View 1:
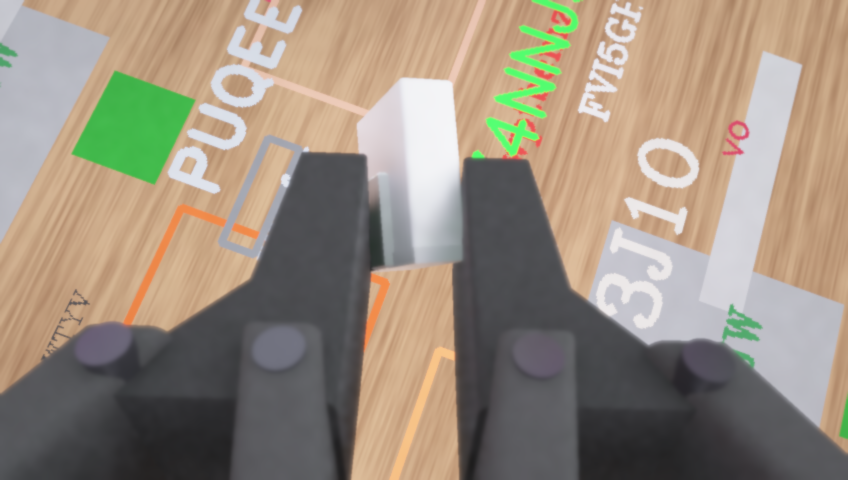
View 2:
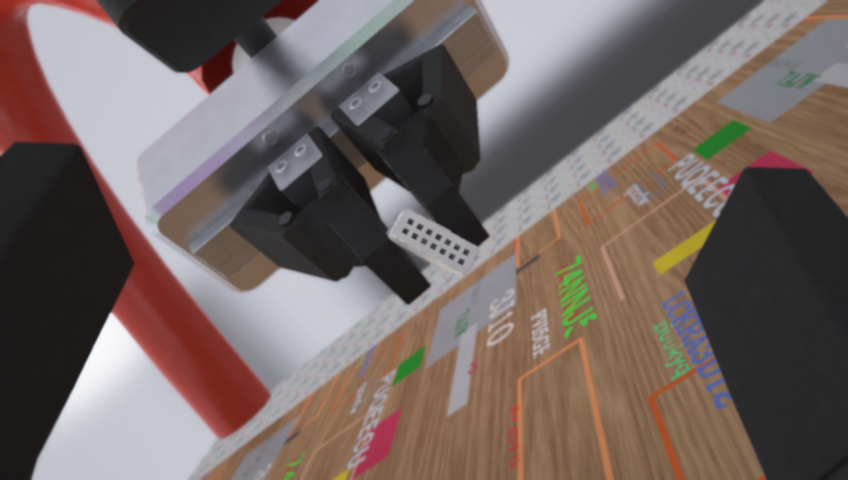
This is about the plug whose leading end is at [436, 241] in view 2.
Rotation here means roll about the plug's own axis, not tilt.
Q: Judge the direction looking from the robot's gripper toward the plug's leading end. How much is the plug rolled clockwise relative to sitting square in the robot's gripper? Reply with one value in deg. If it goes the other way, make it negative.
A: +21
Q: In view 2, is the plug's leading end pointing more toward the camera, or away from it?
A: Toward
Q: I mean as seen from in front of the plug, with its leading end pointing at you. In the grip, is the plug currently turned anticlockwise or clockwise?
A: Anticlockwise
